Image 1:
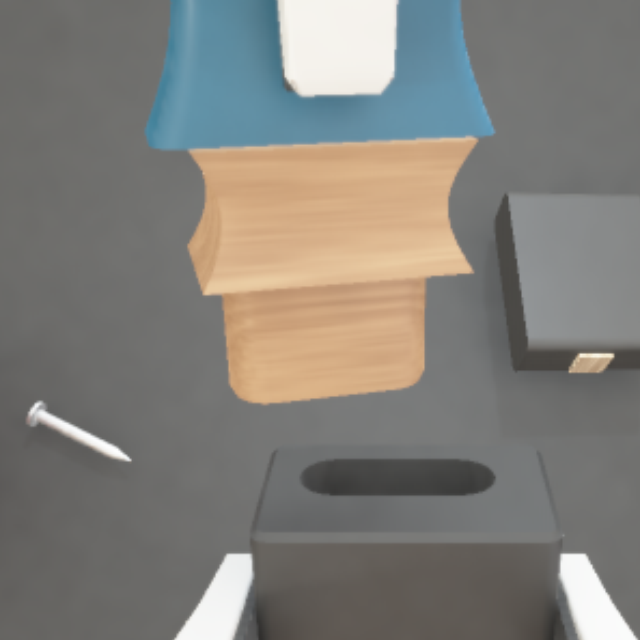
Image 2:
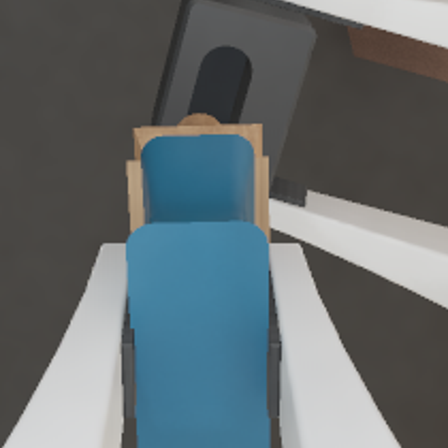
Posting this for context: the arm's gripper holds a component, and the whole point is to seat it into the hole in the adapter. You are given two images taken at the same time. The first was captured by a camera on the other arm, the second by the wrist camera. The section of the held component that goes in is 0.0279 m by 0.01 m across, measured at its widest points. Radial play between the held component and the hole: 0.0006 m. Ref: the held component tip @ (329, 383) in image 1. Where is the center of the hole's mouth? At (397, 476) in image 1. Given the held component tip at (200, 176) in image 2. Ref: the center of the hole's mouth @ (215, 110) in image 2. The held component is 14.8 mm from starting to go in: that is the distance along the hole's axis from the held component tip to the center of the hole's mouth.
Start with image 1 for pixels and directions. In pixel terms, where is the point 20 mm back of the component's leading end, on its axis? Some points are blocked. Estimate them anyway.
(324, 245)

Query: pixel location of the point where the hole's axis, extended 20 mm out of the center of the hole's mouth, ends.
(397, 351)

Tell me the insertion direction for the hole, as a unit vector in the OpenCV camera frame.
[0.00, 0.90, 0.44]

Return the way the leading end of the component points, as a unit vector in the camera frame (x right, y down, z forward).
[0.00, 0.90, 0.44]

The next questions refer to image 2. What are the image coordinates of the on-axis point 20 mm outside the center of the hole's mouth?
(216, 142)

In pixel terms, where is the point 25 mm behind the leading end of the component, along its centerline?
(200, 229)

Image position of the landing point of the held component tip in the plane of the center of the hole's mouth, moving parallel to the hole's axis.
(200, 150)

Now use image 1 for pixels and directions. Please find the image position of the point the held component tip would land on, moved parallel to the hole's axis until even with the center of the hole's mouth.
(332, 474)

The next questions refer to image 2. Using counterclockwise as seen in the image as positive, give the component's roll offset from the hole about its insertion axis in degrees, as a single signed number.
16.3

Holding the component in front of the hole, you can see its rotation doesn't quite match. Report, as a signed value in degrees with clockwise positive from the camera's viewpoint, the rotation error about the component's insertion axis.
-16.3 degrees

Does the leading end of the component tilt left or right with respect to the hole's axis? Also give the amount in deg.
0.0 degrees

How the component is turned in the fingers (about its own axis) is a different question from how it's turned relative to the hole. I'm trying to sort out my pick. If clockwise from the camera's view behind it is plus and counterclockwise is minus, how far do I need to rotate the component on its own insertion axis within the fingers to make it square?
1.6°

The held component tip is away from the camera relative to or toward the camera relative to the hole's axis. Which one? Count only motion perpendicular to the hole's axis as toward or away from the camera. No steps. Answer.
away

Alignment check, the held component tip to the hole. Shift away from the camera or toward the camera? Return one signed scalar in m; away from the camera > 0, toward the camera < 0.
-0.0092
